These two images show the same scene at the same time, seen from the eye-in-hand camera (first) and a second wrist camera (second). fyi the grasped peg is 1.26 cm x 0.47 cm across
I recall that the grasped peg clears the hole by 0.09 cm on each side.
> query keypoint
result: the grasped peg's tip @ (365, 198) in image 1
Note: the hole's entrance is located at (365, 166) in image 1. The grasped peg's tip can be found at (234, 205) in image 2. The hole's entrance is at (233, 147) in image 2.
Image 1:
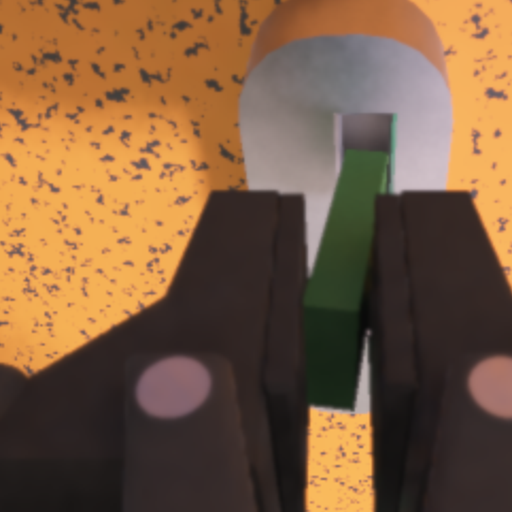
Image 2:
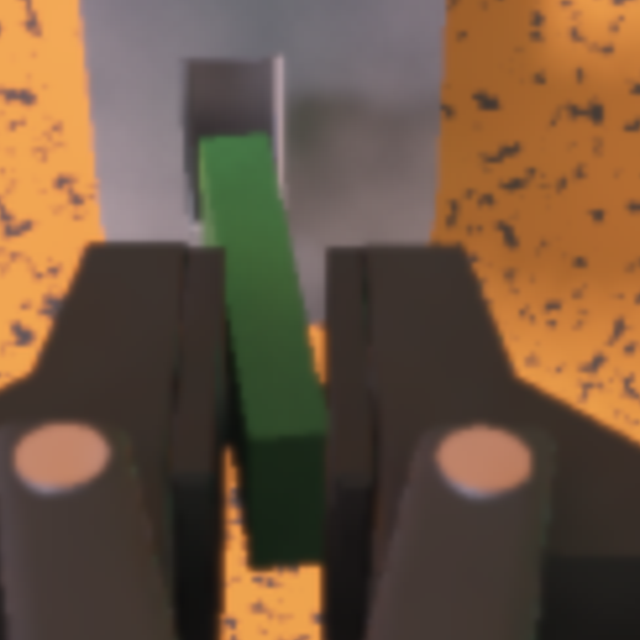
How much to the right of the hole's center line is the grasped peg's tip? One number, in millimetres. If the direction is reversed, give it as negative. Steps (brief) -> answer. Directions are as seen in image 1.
Leading end at (365, 198), hole at (365, 166)
Gap along the axis ≈ 6.9 mm
Pushed straight in, it lands at (365, 164)
Its miss has a component of 0.1 px left
Scale that way ≈ 7.93 px/mm
Offset = 0.1 / 7.93 = 0.0 mm
Answer: 0.0
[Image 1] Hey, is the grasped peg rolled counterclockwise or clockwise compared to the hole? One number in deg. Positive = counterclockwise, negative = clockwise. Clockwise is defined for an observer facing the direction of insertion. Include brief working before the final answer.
Across its leading end, its midline runs from (345, 196) to (385, 200)
Matched to the hole, that would run from (345, 197) to (385, 199)
So it's rolled about 1° clockwise
Answer: -1
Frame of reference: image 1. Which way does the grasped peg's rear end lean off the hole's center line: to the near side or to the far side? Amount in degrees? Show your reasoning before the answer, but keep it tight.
If it were straight, the grasped peg would be seen about 38° from end-on
It's seen about 32° from end-on
Its rear end leans 38 - 32 = 6° to the near side, so its leading end points to the far side
Answer: Near side, 6 deg
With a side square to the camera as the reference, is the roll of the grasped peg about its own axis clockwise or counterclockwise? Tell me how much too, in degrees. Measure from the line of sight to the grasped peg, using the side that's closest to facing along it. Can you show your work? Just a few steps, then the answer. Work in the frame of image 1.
Across its leading end, its midline runs from (345, 196) to (385, 200)
Square to the camera, that would run from (345, 194) to (384, 202)
So it's rolled about 9° counterclockwise
Answer: Counterclockwise, 9 deg
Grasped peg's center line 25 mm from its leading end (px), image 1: (333, 342)
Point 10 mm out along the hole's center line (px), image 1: (365, 217)
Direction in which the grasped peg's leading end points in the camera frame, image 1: [0.14, -0.64, 0.76]
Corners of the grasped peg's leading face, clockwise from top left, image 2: (199, 138), (268, 133), (266, 267), (202, 272)
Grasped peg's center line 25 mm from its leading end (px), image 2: (282, 473)
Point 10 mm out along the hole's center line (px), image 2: (233, 225)
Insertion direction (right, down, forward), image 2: [-0.02, -0.61, 0.79]
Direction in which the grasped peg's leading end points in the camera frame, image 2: [-0.13, -0.69, 0.71]
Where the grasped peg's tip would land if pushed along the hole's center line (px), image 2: (234, 152)
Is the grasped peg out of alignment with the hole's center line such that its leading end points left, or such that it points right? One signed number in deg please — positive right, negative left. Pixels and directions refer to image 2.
-7
